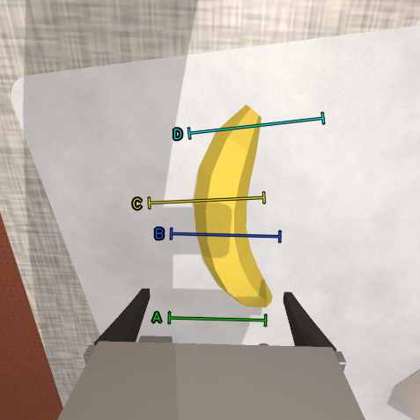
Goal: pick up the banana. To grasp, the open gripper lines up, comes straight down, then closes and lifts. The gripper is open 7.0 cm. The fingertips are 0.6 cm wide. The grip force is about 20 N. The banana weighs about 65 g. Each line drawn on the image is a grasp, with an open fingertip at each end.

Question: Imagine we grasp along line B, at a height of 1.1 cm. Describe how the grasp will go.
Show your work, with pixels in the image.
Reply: Open fingertips: (171, 233) and (279, 236)
Way in: clear.
The fingers overlap it by 1.7 cm from their tips.
Width at the pads: 3.3 cm
Once gripped, the pads press on it about 5° from head-on.
Weight: about 65 g
Center of mass: (230, 229), 1.0 cm horizontally from the middle of where it's gripped
The pads can hold that.
Answer: It's held firmly, and lifts cleanly.
